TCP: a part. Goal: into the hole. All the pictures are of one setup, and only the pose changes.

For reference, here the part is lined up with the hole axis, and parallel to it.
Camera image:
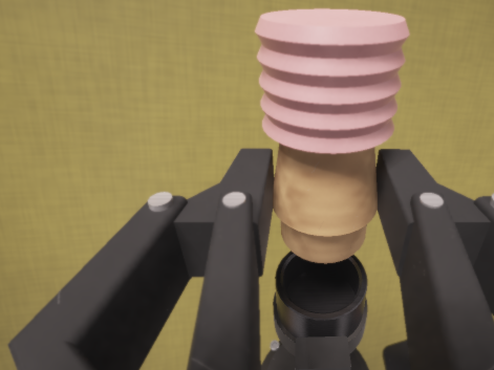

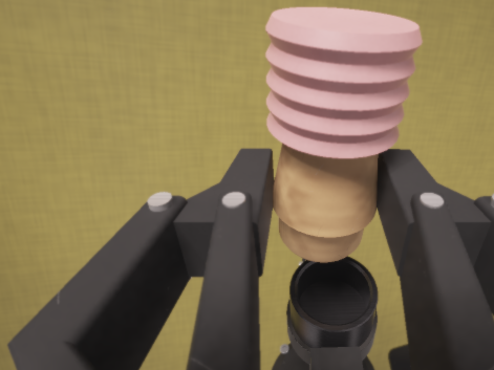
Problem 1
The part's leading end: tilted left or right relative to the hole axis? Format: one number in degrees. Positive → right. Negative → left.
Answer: -3
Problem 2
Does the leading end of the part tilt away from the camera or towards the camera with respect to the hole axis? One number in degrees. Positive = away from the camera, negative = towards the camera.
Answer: 1
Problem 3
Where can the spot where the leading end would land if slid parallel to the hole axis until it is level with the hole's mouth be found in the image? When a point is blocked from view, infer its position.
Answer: [318, 286]
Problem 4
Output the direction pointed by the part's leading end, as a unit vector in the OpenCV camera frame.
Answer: [-0.07, 0.84, 0.54]

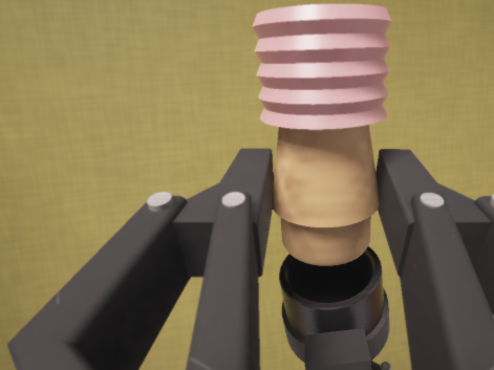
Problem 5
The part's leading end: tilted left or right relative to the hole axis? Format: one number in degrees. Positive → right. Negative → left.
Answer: -6
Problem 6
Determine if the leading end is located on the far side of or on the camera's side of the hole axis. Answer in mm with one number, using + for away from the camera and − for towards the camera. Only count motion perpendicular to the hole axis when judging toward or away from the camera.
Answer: 0.0
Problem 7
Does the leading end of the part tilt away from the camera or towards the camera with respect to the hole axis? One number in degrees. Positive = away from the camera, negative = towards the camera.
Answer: -3
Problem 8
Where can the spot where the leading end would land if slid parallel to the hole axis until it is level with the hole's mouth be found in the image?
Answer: [329, 266]
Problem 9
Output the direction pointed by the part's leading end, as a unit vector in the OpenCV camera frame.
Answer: [0.03, 0.95, 0.32]

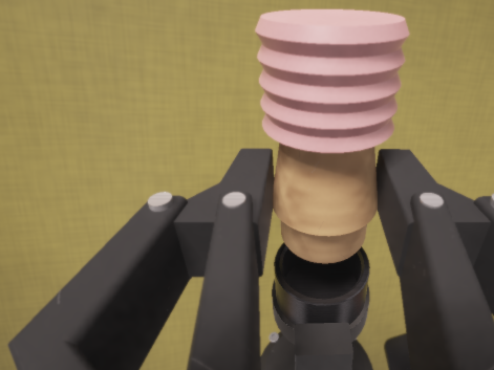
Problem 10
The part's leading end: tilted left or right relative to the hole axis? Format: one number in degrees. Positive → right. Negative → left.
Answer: 0
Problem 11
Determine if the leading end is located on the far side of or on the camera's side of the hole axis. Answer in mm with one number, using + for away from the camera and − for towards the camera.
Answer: 0.0
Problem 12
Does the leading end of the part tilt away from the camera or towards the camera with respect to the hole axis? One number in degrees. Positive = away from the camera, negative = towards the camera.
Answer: 0
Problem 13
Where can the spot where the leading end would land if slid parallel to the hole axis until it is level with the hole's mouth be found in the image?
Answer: [321, 260]
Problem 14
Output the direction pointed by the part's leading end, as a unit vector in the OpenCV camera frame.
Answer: [-0.01, 0.86, 0.50]

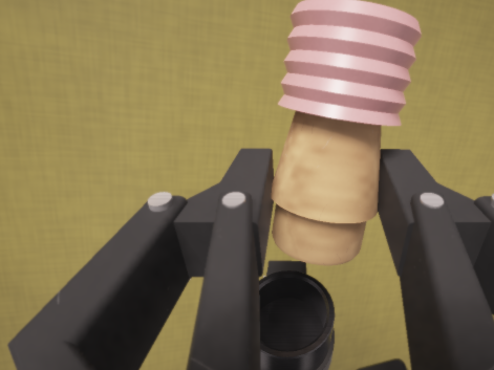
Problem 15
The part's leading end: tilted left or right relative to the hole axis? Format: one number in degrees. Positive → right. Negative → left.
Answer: -5
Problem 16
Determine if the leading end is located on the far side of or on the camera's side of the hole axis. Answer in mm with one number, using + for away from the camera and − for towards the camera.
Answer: 1.2
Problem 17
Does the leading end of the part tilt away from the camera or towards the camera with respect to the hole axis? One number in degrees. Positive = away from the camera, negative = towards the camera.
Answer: -18
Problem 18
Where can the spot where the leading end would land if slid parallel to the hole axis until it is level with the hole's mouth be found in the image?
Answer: [308, 307]
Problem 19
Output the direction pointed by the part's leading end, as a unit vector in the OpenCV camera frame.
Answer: [-0.16, 0.96, 0.22]

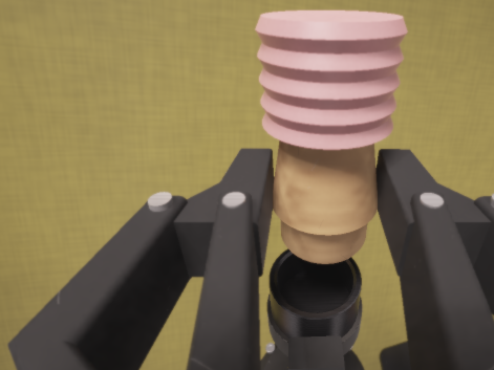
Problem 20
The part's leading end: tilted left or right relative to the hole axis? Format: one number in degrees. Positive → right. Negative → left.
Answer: 0
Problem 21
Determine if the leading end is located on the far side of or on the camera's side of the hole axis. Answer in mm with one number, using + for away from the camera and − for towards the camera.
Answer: -0.6
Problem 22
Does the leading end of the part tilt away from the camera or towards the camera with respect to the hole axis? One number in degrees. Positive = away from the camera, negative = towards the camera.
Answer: -1
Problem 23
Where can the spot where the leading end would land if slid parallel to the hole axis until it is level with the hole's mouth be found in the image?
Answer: [321, 276]
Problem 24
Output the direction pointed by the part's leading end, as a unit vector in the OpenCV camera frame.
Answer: [-0.01, 0.88, 0.48]

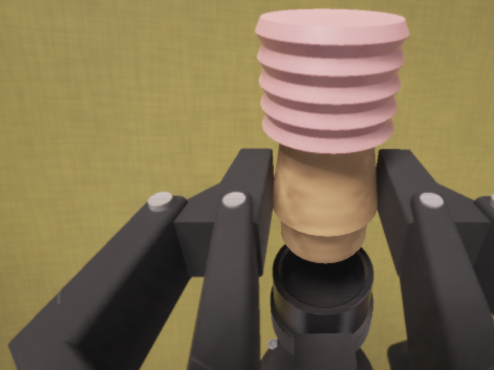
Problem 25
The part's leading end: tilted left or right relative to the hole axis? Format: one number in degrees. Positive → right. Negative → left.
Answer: 0
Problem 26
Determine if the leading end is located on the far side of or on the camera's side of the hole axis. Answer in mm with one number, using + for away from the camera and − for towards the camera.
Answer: 5.2
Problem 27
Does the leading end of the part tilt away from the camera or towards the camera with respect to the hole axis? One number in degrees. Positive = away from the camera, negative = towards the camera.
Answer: 0
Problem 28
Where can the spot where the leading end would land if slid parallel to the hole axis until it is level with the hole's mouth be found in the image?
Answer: [322, 253]
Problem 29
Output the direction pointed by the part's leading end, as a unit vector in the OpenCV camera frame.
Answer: [-0.01, 0.86, 0.51]

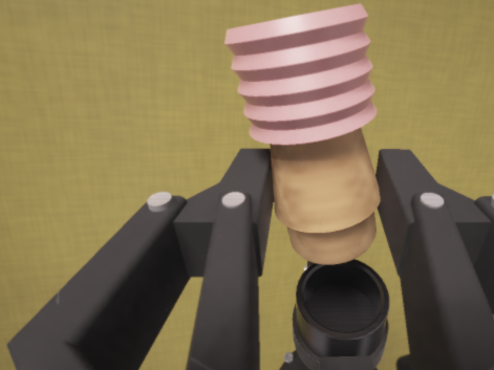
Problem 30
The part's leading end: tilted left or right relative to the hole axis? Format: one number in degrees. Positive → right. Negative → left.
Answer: 11
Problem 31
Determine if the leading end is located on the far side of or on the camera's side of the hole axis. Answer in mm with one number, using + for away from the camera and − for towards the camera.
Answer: 1.1
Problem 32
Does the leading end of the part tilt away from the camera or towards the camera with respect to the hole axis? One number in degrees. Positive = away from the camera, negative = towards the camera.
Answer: -4
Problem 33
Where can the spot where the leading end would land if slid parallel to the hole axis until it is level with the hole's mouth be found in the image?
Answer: [329, 287]
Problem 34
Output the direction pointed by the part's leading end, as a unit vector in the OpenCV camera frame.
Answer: [0.17, 0.90, 0.41]
